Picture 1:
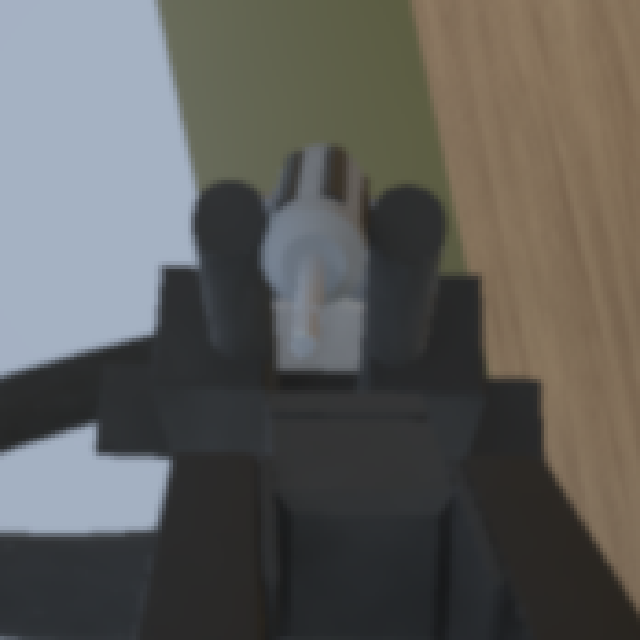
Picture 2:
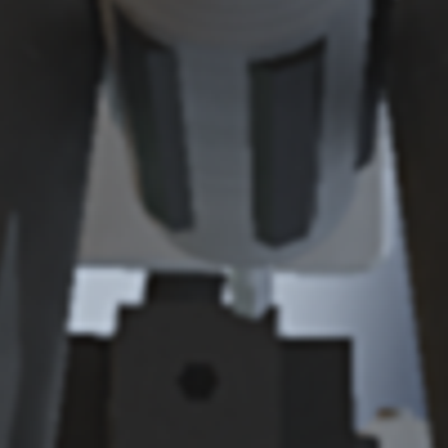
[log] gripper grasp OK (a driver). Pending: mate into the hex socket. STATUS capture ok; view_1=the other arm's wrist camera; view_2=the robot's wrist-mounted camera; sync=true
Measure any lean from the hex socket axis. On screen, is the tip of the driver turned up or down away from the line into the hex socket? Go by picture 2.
down
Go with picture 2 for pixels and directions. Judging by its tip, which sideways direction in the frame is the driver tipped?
Right
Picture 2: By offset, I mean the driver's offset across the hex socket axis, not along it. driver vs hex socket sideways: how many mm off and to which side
2.2 mm, right
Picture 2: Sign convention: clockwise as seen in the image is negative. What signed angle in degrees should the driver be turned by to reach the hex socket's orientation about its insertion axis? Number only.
18
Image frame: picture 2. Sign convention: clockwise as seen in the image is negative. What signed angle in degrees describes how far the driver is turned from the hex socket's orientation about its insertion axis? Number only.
-18
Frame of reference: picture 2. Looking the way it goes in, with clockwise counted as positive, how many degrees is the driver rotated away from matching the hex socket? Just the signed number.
+18
